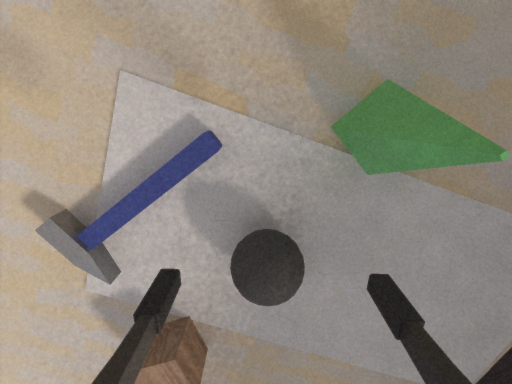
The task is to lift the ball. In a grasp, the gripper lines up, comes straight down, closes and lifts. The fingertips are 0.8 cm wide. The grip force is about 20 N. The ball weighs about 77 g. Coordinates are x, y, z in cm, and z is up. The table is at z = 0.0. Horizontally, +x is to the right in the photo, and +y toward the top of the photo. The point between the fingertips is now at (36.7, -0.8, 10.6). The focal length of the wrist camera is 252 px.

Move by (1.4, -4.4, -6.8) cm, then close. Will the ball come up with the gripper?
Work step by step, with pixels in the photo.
Open fingertips: (226, 269) and (343, 272)
Their height above the table: 3.8 cm
Way in: clear.
The fingers overlap it by 2.5 cm from their tips.
Width at the pads: 6.0 cm
Once gripped, the pads press on it about 10° from head-on.
Weight: about 77 g
Center of mass: (267, 266), 0.0 cm horizontally from the middle of where it's gripped
The pads can hold that.
Answer: Yes.

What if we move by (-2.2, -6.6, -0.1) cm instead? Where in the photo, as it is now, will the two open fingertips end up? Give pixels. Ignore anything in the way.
(155, 366) and (314, 371)

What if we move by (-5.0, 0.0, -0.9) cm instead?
(95, 266) and (270, 270)

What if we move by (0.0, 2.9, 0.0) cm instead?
(175, 227) and (376, 232)
